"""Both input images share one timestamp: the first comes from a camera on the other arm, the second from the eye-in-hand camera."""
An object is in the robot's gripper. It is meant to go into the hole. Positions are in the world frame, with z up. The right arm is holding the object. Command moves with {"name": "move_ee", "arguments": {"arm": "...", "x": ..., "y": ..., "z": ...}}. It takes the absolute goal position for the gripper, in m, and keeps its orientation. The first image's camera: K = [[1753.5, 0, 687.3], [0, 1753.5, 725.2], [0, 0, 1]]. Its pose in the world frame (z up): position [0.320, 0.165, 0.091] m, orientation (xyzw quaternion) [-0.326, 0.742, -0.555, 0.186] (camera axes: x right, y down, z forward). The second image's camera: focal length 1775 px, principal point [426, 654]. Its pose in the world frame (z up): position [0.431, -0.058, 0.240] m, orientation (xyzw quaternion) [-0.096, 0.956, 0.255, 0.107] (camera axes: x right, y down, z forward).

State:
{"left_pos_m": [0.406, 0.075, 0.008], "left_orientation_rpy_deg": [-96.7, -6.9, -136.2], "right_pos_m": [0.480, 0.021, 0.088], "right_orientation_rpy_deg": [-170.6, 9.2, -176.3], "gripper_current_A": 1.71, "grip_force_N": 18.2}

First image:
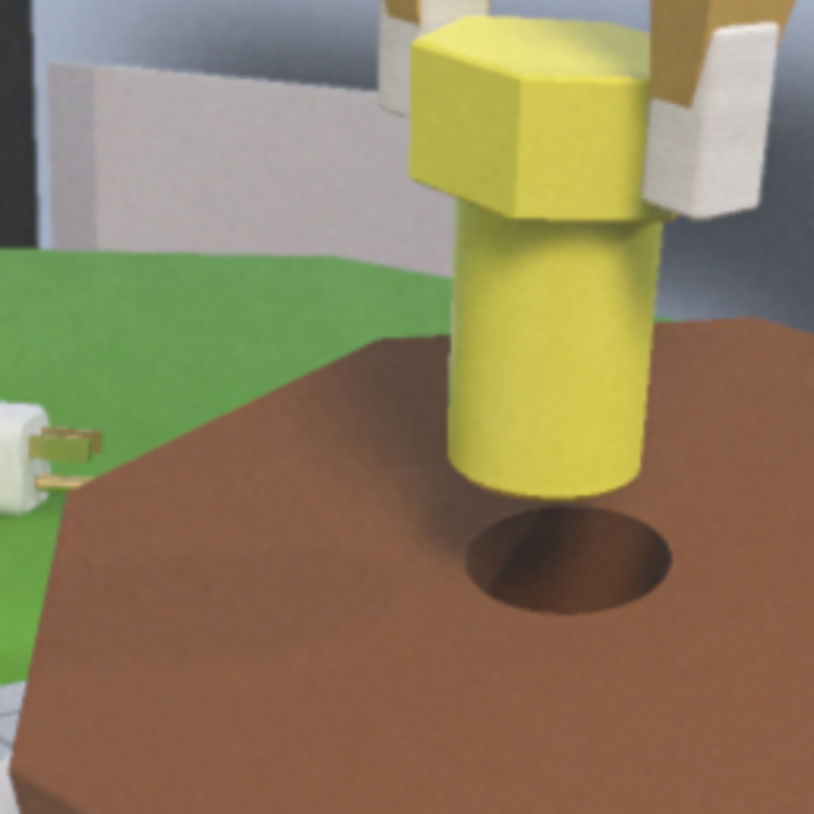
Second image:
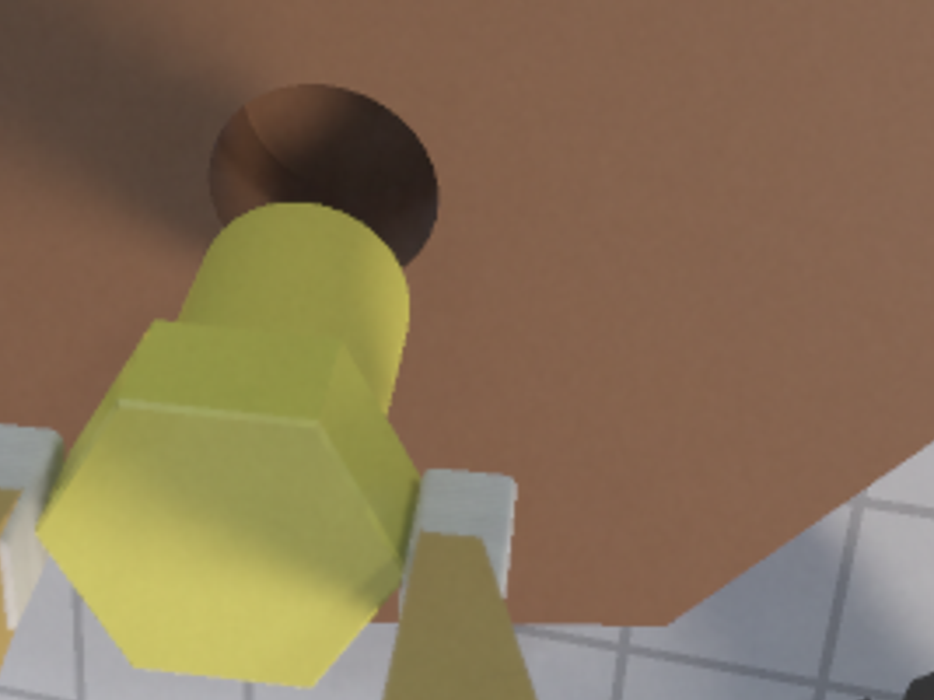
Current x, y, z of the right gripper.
[0.480, 0.021, 0.088]
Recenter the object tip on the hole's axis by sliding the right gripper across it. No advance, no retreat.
{"name": "move_ee", "arguments": {"arm": "right", "x": 0.480, "y": 0.017, "z": 0.089}}
